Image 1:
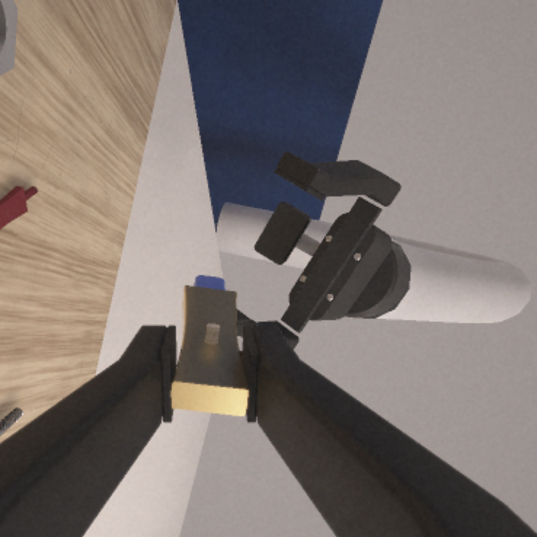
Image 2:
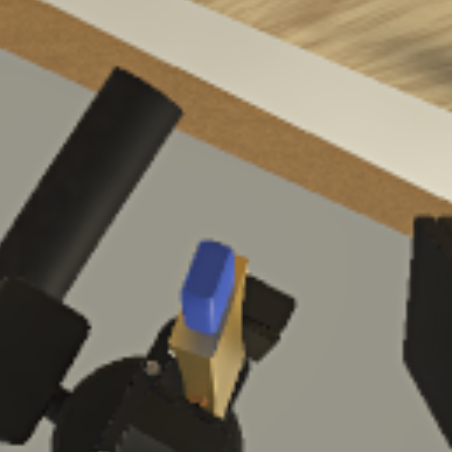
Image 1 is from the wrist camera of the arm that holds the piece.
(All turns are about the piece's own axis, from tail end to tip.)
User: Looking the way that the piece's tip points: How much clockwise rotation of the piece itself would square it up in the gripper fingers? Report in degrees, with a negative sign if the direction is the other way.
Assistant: -8
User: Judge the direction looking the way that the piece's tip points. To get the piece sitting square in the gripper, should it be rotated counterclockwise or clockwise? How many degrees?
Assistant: counterclockwise, 8°
